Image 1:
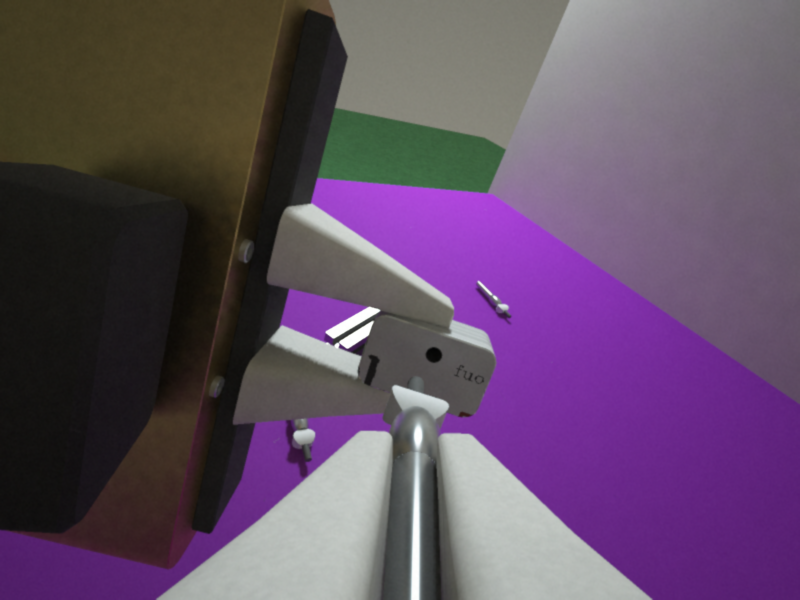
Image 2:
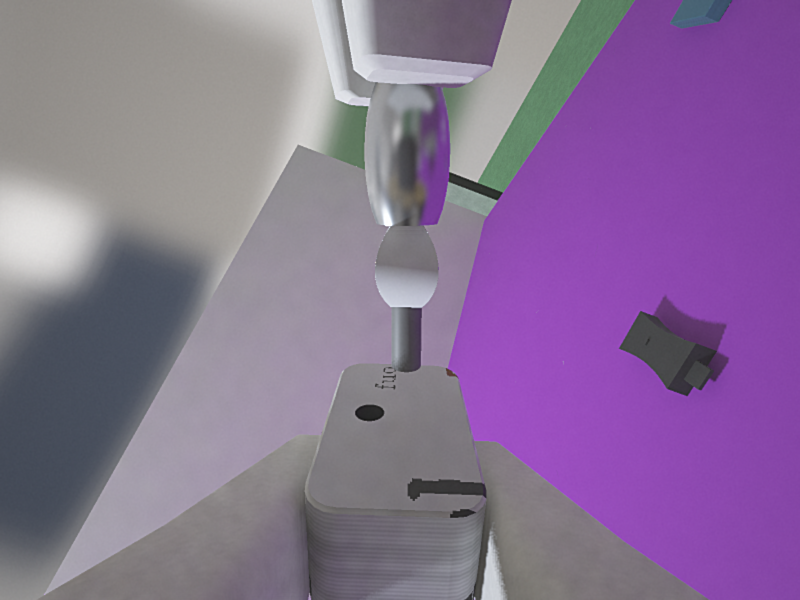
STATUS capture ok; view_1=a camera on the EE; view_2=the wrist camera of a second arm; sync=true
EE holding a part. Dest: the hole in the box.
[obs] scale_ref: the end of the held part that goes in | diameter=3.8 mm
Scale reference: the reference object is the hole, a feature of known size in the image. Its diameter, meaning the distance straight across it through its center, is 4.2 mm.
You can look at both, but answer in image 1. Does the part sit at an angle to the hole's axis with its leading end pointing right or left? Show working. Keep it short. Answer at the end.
Leading end at [415, 383]
50 mm back along its center line: [412, 571]
If it were straight, that would be at [383, 574]
The difference has a component of 28.6 px right
At about 9.06 px/mm, that's 28.6 / 9.06 = 3.2 mm
Its back end leans asin(3.2 / 50) = 4° that way, so its leading end points left
=> left
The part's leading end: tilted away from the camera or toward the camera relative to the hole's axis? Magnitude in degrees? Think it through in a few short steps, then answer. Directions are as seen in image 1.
Leading end at [415, 383]
50 mm back along its center line: [412, 571]
If it were straight, that would be at [383, 574]
The difference has a component of 7.0 px toward the camera
At about 7.32 px/mm, that's 7.0 / 7.32 = 1.0 mm
Its back end leans asin(1.0 / 50) = 1° that way, so its leading end points away from the camera
=> 1° away
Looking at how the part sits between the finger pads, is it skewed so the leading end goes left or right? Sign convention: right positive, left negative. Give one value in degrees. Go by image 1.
0
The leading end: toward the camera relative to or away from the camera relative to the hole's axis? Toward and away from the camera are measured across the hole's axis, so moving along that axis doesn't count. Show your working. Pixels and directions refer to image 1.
Image 1: leading end at [415, 383], hole at [433, 355]
Image 2: leading end at [406, 366], hole at [369, 412]
Let g be the gap along the axis, d the offset away from image 1's camera, and s the offset to the right in image 1
s ≈ -3.4 mm
In image 1 it looks 6.9 mm out along the axis: 0.35 g + 0.93 d + 0.04 s = 6.9
In image 2 it looks 5.7 mm out along the axis: 0.83 g + 0.07 d + 0.55 s = 5.7
Solving: g = 8.8 mm, d = 4.3 mm
=> away
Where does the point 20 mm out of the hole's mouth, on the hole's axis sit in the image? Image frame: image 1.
[431, 390]
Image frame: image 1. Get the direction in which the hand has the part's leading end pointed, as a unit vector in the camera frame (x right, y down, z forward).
[0.04, -0.22, 0.98]
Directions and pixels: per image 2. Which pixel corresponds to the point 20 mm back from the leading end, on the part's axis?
[407, 206]
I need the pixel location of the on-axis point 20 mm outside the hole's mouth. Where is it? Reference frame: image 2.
[370, 275]
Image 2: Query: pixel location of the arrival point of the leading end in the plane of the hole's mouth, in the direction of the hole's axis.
[403, 424]
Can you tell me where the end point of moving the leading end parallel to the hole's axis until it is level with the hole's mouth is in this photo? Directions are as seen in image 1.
[418, 368]
